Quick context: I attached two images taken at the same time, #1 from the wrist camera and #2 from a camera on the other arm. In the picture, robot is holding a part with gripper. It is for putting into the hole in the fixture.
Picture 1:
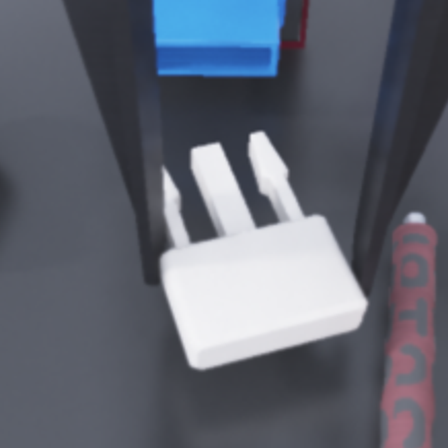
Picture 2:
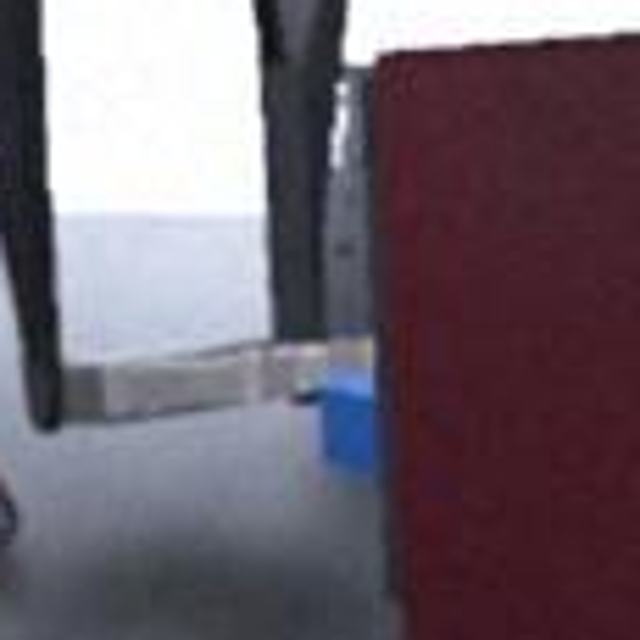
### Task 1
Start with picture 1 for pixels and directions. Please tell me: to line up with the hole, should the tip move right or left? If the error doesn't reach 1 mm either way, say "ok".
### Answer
ok
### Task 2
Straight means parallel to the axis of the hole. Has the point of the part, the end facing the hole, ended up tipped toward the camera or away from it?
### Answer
Toward the camera
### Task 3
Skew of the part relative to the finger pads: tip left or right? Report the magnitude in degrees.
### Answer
left, 22 degrees
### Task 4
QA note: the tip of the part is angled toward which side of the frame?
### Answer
Left
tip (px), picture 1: (204, 155)
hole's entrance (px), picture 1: (211, 58)
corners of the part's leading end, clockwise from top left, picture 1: (144, 157), (263, 131), (261, 152), (146, 177)
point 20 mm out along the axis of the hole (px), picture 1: (207, 111)
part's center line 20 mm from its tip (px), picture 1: (236, 232)
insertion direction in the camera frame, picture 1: [0.06, -0.76, 0.65]
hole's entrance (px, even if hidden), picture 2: (443, 406)
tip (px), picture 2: (315, 371)
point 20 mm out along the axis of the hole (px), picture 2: (365, 384)
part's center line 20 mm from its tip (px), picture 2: (214, 378)
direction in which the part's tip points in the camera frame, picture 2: [0.72, -0.14, -0.68]
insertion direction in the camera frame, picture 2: [0.47, 0.00, -0.88]
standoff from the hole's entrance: 34.2 mm
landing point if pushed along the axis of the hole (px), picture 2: (441, 405)
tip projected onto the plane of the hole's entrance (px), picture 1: (212, 58)
